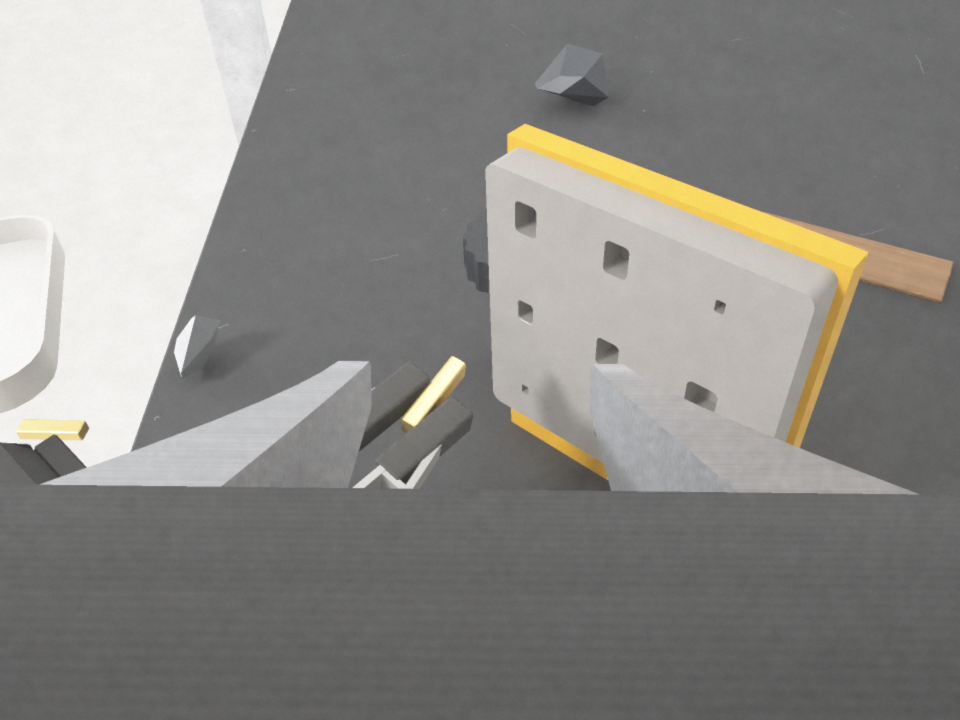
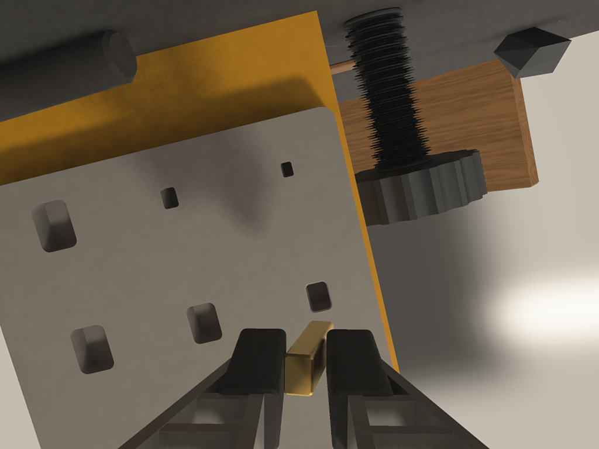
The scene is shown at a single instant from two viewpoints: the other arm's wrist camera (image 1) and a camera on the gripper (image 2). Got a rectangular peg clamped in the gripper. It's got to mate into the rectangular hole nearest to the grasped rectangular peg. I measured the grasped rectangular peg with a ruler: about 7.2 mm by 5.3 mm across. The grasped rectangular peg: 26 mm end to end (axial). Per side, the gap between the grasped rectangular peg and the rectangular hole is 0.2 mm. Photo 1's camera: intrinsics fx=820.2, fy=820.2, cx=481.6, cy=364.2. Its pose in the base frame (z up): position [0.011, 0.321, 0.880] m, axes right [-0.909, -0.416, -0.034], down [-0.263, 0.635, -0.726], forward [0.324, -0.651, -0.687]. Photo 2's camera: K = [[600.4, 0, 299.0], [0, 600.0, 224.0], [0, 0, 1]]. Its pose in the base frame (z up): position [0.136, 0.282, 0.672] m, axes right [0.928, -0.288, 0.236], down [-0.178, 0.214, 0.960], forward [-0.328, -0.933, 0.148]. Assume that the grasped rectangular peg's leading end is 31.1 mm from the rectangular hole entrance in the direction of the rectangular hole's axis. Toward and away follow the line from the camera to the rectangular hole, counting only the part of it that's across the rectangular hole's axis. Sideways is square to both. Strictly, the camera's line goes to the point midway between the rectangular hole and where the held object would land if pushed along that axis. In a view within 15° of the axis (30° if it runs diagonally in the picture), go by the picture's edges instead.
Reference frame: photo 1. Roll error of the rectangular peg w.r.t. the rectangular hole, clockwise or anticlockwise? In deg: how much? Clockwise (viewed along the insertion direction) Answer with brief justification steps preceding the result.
Across its tip, its midline runs from (451, 361) to (466, 370)
Matched to the rectangular hole, that would run from (451, 362) to (465, 368)
So it's rolled about 14° clockwise
So: 14° clockwise
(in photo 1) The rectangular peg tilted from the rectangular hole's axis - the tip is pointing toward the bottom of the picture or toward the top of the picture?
up
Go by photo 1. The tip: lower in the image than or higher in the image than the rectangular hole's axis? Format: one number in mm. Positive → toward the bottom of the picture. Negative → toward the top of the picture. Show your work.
Tip at (458, 365), rectangular hole at (525, 312)
Gap along the axis ≈ 31.1 mm
Pushed straight in, it lands at (525, 312)
Its miss has a component of 0.3 px toward the bottom of the picture
Scale that way ≈ 3.19 px/mm
Offset = 0.3 / 3.19 = 0.1 mm
So: 0.1
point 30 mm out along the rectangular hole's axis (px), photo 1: (460, 363)
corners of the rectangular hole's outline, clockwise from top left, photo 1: (518, 299), (532, 306), (532, 325), (518, 318)
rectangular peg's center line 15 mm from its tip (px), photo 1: (430, 401)
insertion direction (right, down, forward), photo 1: [0.66, -0.53, 0.53]
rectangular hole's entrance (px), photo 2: (318, 296)
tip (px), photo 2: (321, 337)
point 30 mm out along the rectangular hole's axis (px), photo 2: (321, 335)
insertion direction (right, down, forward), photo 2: [0.01, -0.15, 0.99]
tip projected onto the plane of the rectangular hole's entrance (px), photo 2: (318, 297)
